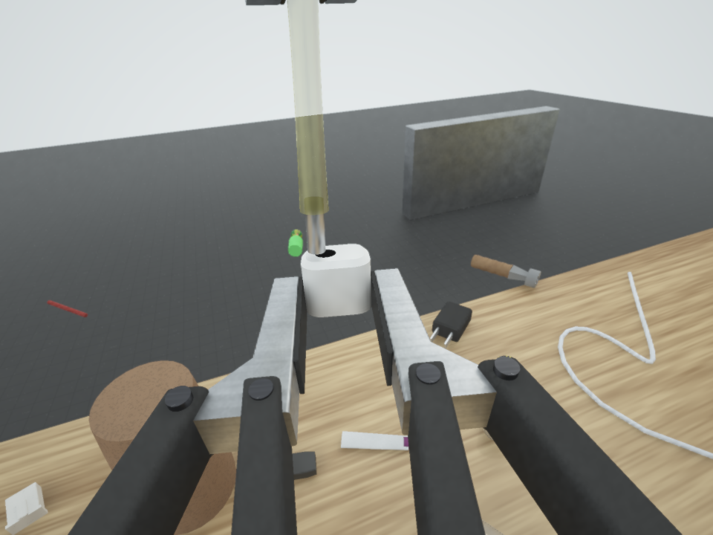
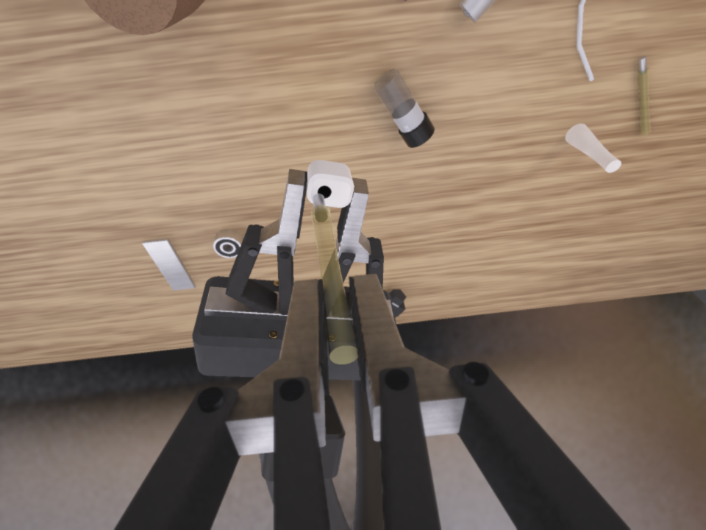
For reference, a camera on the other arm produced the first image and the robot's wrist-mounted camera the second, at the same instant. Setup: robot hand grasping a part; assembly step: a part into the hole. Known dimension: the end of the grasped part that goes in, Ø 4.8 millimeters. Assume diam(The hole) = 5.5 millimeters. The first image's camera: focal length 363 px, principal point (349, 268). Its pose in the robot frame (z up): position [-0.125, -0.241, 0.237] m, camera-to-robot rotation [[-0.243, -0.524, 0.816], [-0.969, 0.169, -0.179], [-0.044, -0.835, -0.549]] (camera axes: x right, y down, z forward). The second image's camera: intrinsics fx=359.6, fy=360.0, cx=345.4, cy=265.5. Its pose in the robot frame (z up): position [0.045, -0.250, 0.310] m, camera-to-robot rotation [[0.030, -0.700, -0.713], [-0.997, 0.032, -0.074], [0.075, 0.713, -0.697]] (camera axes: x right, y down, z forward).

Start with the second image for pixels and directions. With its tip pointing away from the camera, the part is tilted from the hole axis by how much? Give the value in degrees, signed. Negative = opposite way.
-2

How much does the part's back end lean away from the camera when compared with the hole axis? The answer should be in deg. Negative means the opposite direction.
2

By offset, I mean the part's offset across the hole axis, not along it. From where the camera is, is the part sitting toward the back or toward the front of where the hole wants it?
back

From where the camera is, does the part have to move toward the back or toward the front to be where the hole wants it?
front

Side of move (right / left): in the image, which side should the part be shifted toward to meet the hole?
Right

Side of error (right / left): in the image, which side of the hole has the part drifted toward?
Left

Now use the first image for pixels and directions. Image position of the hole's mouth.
(325, 253)

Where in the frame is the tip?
(316, 251)

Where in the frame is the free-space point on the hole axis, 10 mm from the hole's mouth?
(322, 218)

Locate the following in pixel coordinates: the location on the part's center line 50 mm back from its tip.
(304, 27)

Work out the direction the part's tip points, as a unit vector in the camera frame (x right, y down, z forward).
[0.01, 0.90, 0.44]

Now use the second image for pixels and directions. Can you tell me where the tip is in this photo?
(318, 198)

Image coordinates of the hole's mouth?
(324, 192)

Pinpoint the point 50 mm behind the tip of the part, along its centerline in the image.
(331, 279)

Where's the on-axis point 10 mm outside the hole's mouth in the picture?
(325, 203)

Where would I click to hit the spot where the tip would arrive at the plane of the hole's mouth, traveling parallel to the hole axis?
(318, 196)

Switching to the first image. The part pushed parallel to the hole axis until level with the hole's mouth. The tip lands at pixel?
(317, 257)

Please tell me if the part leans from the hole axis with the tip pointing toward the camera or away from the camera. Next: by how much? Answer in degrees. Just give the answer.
away, 1 degree
